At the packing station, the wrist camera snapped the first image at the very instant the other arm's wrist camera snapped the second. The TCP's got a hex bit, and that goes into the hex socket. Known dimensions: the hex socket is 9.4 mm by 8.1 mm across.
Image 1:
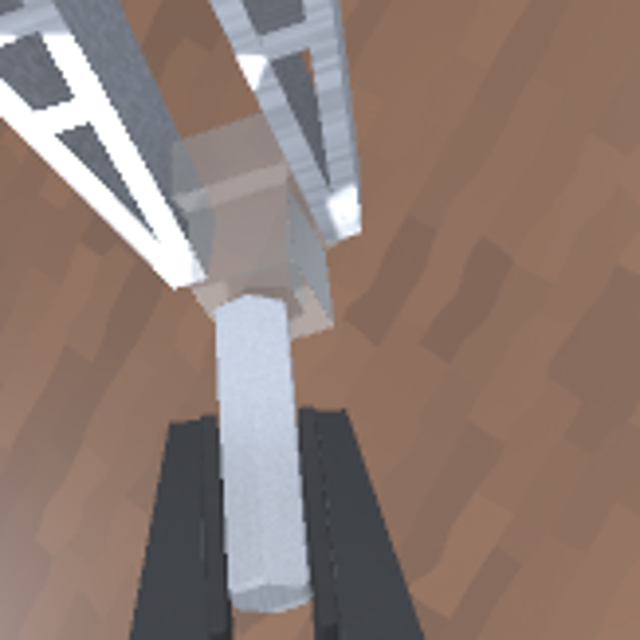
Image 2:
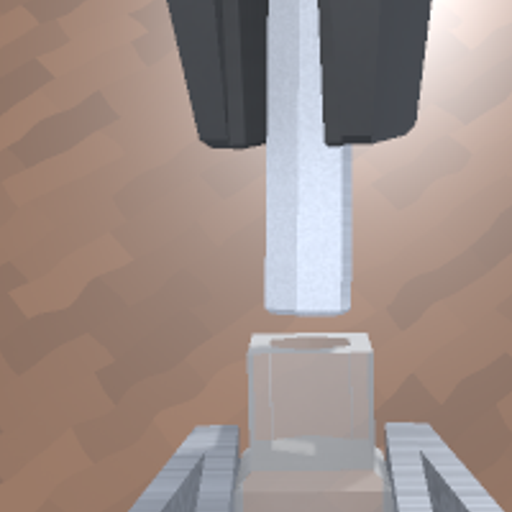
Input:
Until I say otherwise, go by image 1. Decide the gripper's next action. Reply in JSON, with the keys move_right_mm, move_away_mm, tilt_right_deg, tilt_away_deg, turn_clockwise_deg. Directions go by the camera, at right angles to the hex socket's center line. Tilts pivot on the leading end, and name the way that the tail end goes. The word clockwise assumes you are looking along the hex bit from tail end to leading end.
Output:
{"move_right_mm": 1.4, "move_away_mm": 4.2, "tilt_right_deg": 0, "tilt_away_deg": -5, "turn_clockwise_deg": -15}
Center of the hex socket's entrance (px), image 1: (263, 309)
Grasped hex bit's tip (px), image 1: (251, 312)
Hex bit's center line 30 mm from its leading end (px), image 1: (269, 579)
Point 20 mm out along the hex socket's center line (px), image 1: (275, 463)
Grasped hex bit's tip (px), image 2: (308, 313)
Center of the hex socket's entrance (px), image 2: (309, 342)
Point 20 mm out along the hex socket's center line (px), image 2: (305, 146)
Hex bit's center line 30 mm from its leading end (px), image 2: (311, 9)
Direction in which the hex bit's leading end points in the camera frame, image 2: [-0.01, 1.00, -0.02]
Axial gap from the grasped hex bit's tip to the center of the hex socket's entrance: 0.004 m
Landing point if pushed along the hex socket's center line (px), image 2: (309, 349)
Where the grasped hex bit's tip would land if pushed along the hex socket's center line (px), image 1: (250, 287)

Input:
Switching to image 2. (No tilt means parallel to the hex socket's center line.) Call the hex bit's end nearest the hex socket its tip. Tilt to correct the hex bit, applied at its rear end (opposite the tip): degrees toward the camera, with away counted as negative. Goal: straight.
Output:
4°

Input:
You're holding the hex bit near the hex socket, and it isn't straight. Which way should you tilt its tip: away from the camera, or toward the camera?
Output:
away
